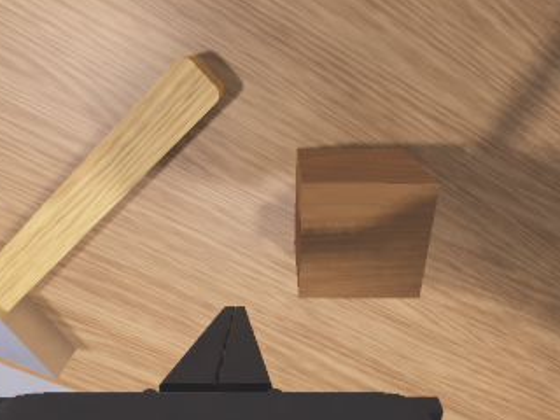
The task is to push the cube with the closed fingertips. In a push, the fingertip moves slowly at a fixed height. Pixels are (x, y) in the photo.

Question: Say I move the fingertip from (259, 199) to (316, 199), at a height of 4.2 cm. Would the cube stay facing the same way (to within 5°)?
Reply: No.
